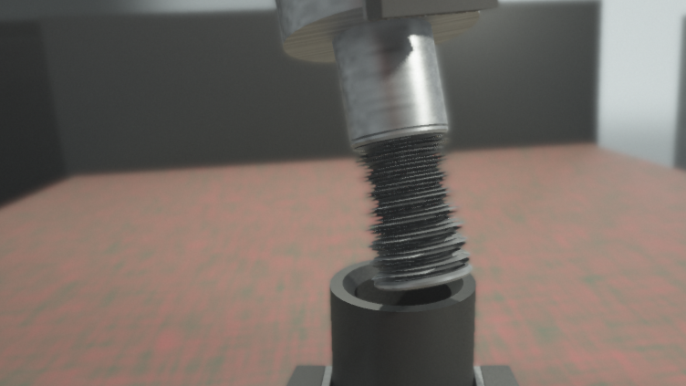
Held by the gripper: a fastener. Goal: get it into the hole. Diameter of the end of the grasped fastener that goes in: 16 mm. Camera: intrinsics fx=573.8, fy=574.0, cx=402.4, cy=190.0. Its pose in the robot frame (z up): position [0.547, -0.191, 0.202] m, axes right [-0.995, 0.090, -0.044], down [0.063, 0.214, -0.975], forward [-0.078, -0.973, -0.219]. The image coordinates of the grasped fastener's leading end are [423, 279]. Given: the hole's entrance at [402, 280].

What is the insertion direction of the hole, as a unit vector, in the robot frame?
[0.04, -0.01, -1.00]

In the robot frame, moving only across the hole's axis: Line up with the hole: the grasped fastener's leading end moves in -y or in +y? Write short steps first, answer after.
Move right ≈ -3.4 mm, along [-0.99, 0.11, -0.04]
Move away from the camera ≈ 10.2 mm, along [-0.11, -0.99, 0.00]
y: -3.4 × 0.11 + 10.2 × -0.99 = -10.5 mm
Answer: -y

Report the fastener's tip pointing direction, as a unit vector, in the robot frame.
[-0.11, 0.22, -0.97]

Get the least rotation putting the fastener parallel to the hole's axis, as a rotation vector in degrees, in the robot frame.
[-13, -9, -1]

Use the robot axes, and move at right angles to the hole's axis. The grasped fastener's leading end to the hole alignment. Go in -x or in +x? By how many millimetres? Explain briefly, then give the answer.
Move right ≈ -3.4 mm, along [-0.99, 0.11, -0.04]
Move away from the camera ≈ 10.2 mm, along [-0.11, -0.99, 0.00]
x: -3.4 × -0.99 + 10.2 × -0.11 = 2.2 mm
Answer: 2.2 mm +x

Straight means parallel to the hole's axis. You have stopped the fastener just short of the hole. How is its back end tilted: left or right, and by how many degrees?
Left, 10°

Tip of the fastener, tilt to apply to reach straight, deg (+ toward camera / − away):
-13°

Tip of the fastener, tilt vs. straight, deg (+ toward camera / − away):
13°

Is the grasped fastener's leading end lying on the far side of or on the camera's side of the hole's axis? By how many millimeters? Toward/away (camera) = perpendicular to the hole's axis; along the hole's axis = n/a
10.2 mm to the camera's side

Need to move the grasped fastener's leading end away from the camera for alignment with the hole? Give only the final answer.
Yes

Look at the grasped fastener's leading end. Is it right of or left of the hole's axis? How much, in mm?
3.4 mm right

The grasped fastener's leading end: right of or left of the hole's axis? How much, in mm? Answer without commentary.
3.4 mm right

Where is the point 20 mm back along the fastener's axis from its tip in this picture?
[401, 151]

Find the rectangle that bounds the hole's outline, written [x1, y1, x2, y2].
[354, 264, 451, 300]

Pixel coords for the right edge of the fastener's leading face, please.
[470, 271]

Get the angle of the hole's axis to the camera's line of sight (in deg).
68

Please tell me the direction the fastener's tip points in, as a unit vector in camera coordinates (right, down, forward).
[0.17, 0.99, 0.00]

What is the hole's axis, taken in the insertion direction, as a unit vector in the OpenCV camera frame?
[0.00, 0.98, 0.22]

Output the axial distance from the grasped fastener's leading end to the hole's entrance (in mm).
4.3

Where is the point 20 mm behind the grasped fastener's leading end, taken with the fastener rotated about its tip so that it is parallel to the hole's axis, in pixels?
[424, 150]

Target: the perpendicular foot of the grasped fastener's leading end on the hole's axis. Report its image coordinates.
[402, 256]

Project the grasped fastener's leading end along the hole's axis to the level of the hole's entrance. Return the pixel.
[423, 305]
